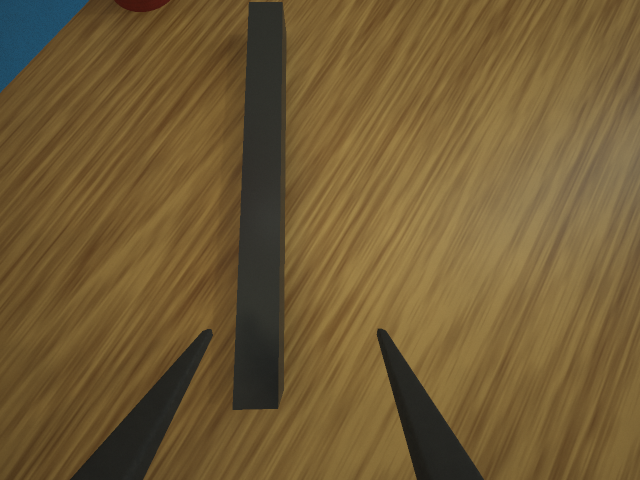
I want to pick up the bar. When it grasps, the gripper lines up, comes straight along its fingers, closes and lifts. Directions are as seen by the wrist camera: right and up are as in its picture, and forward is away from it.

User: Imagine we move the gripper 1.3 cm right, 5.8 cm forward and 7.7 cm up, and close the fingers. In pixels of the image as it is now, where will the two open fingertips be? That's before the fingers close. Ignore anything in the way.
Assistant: [269, 188] and [376, 189]

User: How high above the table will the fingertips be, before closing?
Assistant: 0.8 cm

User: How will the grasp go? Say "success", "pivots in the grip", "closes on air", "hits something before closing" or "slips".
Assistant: hits something before closing

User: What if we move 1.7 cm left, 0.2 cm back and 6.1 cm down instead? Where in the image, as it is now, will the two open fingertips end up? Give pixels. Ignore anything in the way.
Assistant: [172, 473] and [340, 471]

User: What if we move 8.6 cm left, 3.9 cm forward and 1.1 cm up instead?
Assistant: [98, 290] and [220, 290]

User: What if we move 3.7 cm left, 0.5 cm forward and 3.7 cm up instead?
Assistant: [139, 248] and [297, 248]

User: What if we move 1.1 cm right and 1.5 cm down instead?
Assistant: [236, 366] and [400, 366]

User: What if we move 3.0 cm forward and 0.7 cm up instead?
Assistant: [235, 299] and [365, 299]

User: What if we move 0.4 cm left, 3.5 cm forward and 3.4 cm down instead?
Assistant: [232, 366] and [357, 366]

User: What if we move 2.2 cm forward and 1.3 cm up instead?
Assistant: [230, 292] and [367, 292]
